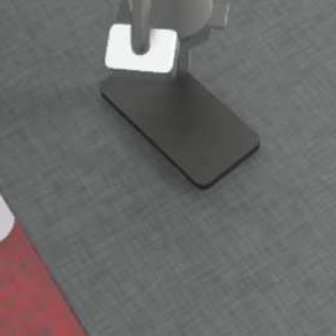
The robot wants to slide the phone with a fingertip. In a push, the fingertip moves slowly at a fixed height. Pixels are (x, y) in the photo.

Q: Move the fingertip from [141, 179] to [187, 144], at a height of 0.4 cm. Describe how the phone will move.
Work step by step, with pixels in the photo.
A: In the photo, it goes mostly right.
The center of mass is at [178, 115].
The push's line passes below the center of mass.
Pushing right, below the center of mass, turns it counterclockwise.
Answer: It slides, and turns counterclockwise by about 15° (seen from above).
